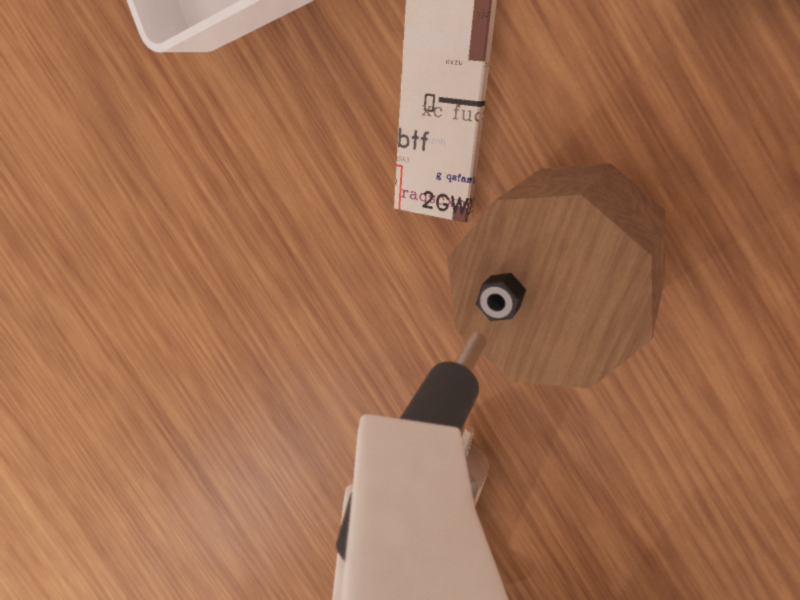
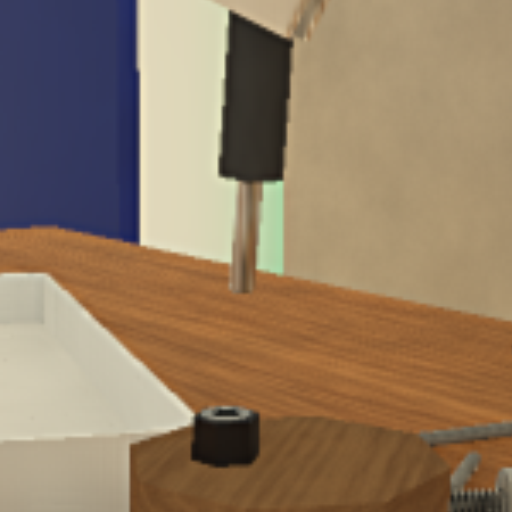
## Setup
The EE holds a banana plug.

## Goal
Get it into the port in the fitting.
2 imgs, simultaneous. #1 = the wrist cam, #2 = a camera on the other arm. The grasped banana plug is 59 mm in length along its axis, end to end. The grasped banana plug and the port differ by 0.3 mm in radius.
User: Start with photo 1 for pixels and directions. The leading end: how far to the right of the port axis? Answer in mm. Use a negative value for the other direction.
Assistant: 2.3
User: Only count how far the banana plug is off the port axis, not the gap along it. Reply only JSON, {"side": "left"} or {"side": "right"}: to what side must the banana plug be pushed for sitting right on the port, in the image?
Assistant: {"side": "left"}
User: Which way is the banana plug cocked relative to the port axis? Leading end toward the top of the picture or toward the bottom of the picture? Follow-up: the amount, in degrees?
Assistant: Up, 3°
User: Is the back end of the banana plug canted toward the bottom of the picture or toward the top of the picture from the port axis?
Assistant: Down
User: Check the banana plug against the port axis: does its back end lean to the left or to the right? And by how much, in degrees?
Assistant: Right, 4°
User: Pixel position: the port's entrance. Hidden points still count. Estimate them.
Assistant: x=496, y=302
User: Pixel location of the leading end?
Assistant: x=478, y=339
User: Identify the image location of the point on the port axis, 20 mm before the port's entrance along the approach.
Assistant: x=467, y=335
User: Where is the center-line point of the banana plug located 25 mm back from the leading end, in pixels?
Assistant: x=441, y=405
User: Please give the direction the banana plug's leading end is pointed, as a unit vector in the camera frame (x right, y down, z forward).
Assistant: [0.37, -0.41, 0.83]
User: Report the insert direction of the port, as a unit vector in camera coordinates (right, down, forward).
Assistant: [0.44, -0.35, 0.83]
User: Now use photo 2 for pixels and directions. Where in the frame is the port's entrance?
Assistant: x=226, y=413
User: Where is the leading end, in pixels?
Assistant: x=241, y=292
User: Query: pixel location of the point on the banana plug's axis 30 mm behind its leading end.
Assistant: x=256, y=98
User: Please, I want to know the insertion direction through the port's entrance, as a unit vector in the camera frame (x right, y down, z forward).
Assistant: [0.01, 1.00, 0.07]
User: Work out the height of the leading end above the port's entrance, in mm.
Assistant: 19.6 mm
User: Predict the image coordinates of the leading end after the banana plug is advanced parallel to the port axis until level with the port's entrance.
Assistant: x=240, y=414
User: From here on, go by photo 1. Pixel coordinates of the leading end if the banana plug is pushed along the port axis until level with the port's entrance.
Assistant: x=505, y=306
